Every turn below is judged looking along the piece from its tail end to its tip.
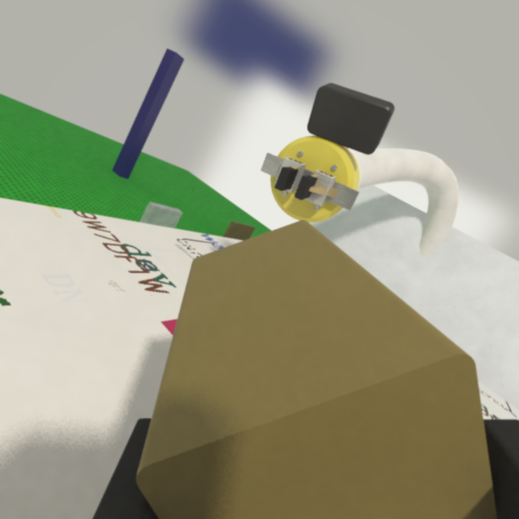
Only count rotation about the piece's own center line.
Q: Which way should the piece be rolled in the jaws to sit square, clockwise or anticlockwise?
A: Clockwise
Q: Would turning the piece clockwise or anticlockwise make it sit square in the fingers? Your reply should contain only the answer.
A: Clockwise
